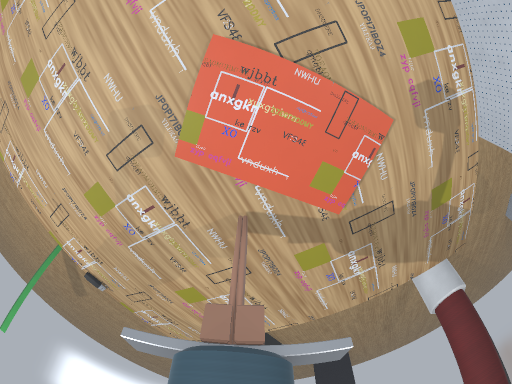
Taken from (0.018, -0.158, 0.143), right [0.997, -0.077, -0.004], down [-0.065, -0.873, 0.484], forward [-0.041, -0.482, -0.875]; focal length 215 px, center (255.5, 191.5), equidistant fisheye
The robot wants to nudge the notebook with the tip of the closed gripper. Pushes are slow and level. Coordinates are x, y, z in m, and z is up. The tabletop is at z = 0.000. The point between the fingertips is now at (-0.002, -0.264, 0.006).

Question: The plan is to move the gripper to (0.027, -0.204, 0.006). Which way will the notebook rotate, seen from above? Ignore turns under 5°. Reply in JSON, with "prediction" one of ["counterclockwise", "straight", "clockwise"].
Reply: {"prediction": "straight"}
